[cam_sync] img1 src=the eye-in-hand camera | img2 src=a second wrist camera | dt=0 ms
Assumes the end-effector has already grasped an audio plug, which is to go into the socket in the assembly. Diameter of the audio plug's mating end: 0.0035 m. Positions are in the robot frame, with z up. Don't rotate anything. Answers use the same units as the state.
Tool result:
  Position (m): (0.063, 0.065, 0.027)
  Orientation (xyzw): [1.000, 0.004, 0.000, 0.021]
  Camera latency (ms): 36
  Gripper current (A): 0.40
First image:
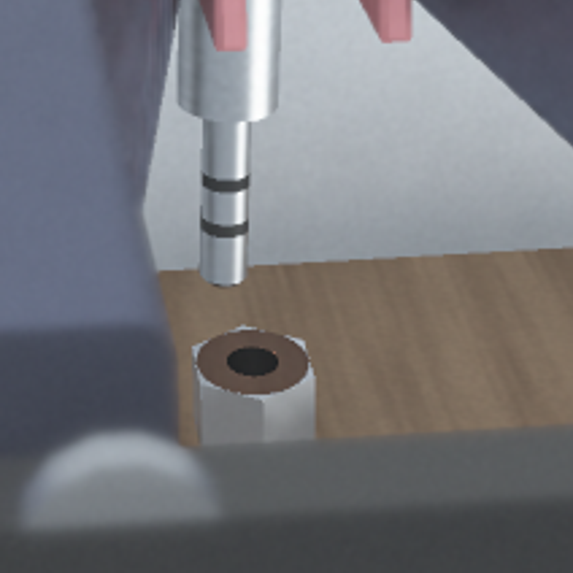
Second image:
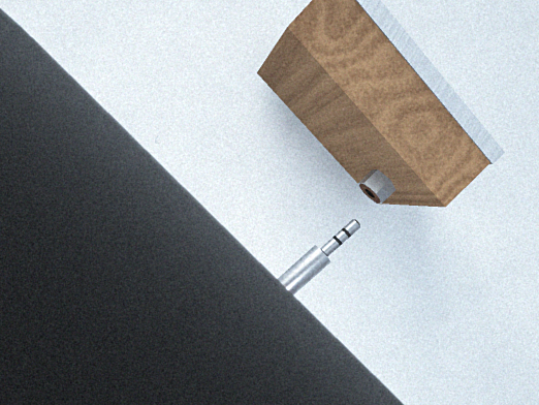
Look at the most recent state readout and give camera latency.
36 ms
